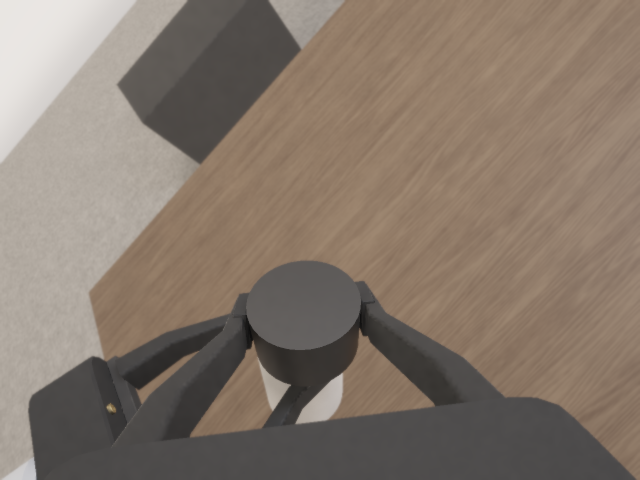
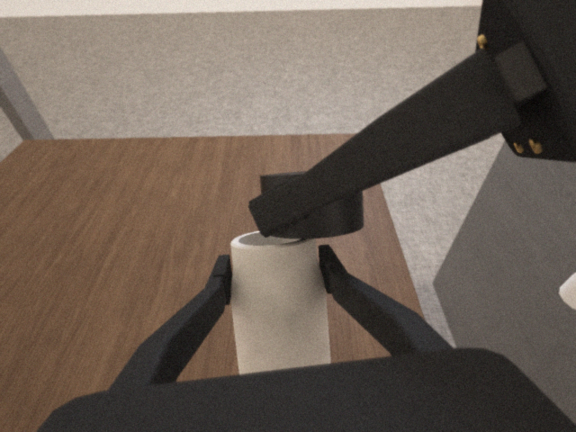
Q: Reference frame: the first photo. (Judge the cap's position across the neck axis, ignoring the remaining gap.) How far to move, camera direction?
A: 21.0 mm away from the camera.

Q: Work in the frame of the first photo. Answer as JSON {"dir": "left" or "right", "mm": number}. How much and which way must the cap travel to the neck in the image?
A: {"dir": "left", "mm": 4.0}

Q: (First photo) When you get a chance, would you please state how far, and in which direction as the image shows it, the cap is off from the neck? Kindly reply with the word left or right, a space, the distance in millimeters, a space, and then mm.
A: right 4.0 mm

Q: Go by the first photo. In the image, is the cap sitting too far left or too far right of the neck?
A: Right
